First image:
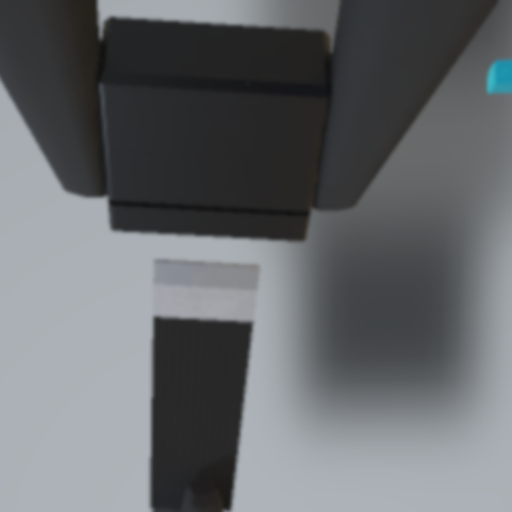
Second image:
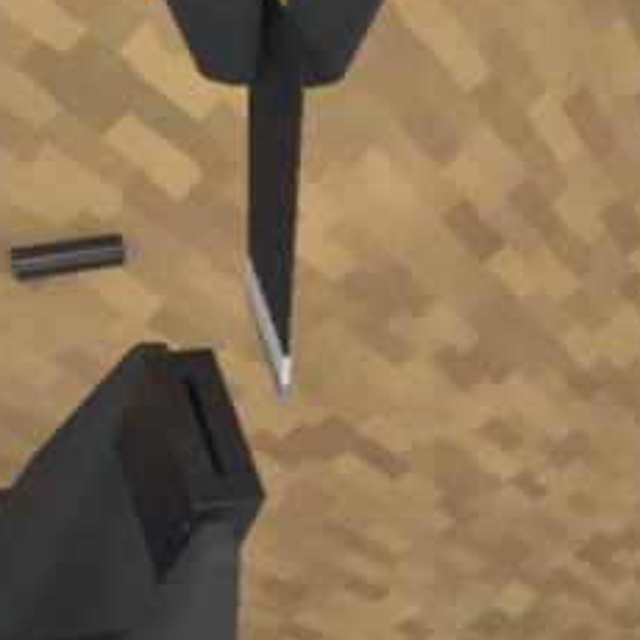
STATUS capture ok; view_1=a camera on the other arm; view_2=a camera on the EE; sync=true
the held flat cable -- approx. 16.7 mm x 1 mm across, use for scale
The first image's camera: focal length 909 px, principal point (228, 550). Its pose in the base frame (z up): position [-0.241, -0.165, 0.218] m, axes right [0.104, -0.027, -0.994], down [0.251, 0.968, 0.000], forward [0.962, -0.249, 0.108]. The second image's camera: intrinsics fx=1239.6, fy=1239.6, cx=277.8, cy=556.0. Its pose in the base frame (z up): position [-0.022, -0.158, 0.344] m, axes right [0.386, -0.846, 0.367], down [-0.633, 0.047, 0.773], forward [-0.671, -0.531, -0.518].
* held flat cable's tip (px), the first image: (207, 263)
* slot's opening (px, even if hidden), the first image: (209, 208)
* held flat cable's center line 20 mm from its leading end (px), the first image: (200, 365)
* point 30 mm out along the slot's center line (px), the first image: (203, 342)
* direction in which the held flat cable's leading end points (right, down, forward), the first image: [0.08, -0.65, -0.76]
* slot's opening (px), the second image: (204, 423)
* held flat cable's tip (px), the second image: (266, 348)
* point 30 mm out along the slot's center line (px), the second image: (262, 279)
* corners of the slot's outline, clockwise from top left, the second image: (182, 375), (192, 374), (226, 473), (217, 474)
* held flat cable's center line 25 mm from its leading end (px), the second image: (269, 224)
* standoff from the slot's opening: 16 mm
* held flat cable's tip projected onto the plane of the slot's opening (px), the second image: (235, 420)
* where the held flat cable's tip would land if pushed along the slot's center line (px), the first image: (210, 183)
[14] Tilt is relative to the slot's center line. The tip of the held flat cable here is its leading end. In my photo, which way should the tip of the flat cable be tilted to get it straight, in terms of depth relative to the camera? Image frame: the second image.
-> Toward the camera
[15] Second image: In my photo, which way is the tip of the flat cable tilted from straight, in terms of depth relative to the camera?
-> Away from the camera
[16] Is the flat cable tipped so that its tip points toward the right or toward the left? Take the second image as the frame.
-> Its tip points toward the right.
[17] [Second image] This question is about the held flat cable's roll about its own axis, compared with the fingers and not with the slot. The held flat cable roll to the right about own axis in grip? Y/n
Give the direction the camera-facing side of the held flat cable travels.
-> yes
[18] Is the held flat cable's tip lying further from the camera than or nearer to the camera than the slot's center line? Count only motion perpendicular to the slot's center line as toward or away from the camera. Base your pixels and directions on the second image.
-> further
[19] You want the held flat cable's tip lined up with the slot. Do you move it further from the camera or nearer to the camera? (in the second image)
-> nearer
